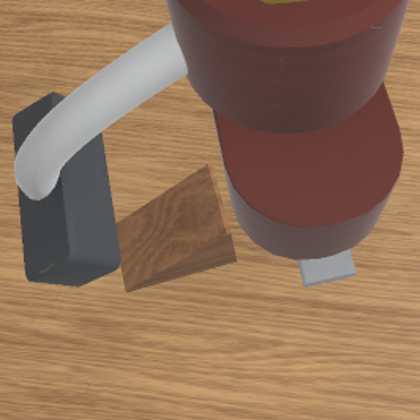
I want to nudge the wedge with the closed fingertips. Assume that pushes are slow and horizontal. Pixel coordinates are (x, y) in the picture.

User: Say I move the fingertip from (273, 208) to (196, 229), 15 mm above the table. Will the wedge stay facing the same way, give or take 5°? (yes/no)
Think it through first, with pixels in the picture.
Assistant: In the picture, it goes mostly left.
The center of mass is at (186, 230).
The push's line passes through the center of mass.
Pushing left, through the center of mass, slides it with almost no turn.
Answer: yes
